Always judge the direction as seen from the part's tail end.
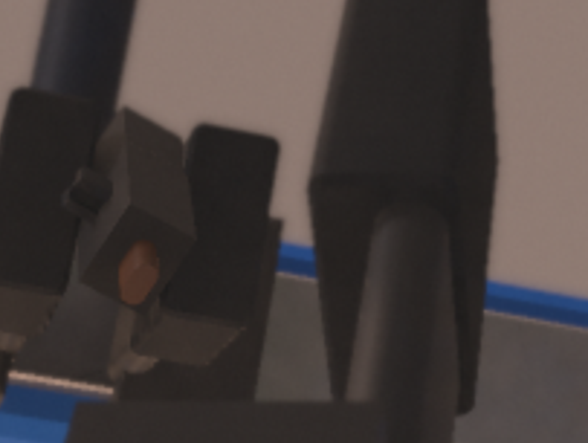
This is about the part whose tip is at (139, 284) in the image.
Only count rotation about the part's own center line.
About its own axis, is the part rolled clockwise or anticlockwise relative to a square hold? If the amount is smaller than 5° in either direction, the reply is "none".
Anticlockwise
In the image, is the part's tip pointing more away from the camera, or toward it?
Toward
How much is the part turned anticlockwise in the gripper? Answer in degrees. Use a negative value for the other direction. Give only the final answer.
19
